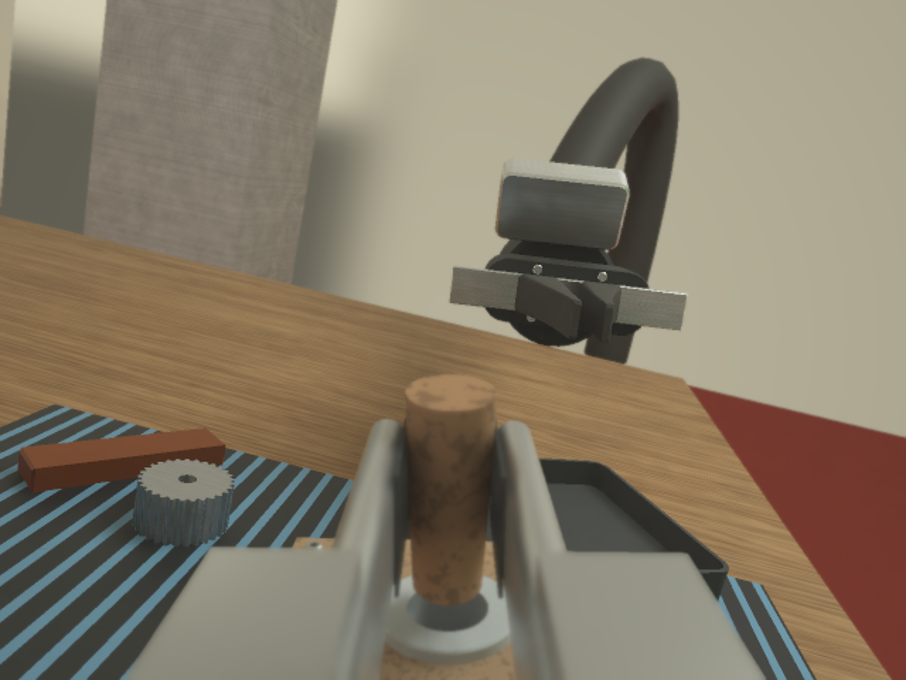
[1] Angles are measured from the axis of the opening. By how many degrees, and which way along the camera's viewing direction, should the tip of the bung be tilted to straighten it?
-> 6° toward the camera
